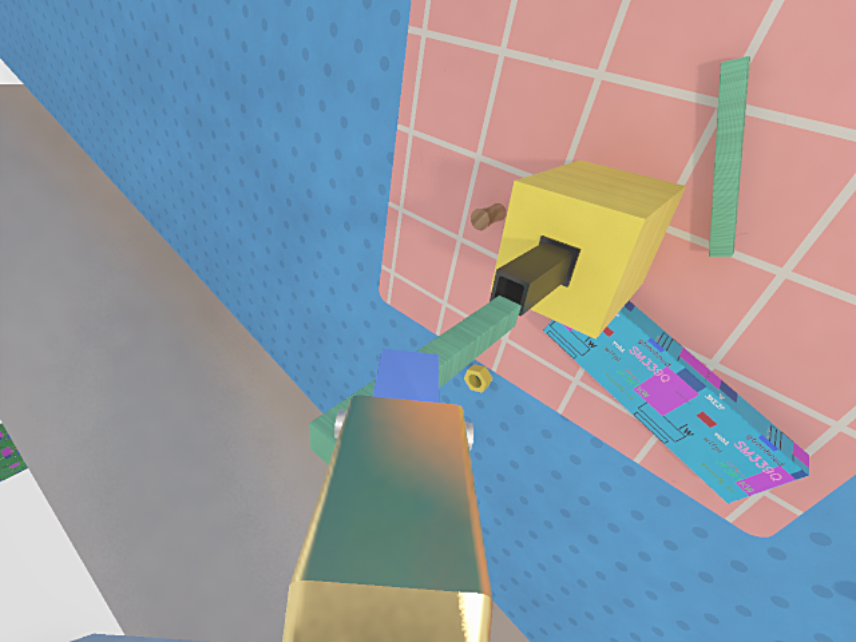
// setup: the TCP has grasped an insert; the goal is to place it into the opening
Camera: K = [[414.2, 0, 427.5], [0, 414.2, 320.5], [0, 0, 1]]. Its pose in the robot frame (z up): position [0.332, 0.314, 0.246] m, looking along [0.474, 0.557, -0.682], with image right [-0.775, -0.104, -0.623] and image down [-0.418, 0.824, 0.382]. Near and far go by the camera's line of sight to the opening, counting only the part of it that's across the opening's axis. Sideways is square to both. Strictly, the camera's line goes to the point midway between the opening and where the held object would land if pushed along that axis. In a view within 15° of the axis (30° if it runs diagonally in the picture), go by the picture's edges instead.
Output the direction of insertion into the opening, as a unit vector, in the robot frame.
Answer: [0.00, 0.00, -1.00]

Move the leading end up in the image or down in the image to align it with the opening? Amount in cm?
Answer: Up, 0.50 cm

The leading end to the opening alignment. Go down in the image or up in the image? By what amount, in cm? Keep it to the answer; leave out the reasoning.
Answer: Up, 0.50 cm

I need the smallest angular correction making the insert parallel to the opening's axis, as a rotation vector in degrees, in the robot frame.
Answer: [0, 0, 0]

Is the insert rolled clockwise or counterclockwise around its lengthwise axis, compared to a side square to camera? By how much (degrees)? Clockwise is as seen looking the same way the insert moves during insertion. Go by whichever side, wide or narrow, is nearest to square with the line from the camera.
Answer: Counterclockwise, 32°

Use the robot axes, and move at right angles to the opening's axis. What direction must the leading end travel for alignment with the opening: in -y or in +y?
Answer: -y

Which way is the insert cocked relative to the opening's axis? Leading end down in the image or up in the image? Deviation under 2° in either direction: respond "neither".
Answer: neither

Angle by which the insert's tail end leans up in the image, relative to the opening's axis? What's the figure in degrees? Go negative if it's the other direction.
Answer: 0

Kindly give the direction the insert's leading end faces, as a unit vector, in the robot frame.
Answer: [0.00, 0.00, -1.00]

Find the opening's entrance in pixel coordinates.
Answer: (508, 293)

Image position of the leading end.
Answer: (506, 311)

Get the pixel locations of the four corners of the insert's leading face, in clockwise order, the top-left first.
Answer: (498, 295), (521, 305), (515, 327), (493, 316)

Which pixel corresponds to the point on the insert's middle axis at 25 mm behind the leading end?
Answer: (468, 339)

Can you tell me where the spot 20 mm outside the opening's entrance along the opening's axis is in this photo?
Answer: (479, 313)

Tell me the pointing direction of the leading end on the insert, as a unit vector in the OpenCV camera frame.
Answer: [0.62, -0.38, 0.68]

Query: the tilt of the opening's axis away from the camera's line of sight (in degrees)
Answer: 36°

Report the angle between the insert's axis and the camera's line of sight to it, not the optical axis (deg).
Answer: 37°

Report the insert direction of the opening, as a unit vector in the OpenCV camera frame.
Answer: [0.62, -0.38, 0.68]

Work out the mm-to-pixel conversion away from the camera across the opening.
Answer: 2.2

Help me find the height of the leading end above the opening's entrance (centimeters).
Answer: 0.55 cm

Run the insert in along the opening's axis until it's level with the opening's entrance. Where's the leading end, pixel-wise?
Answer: (514, 305)

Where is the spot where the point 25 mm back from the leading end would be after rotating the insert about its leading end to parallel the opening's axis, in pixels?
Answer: (468, 339)
